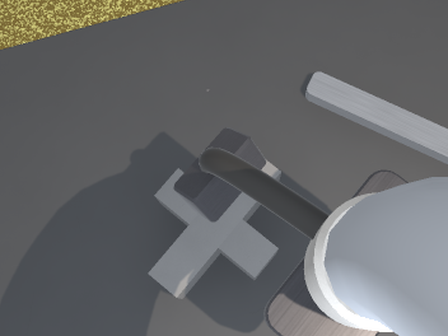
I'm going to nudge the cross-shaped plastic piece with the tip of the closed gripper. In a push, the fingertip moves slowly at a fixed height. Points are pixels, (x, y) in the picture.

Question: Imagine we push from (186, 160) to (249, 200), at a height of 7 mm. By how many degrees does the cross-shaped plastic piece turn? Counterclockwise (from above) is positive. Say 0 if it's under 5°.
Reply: -23
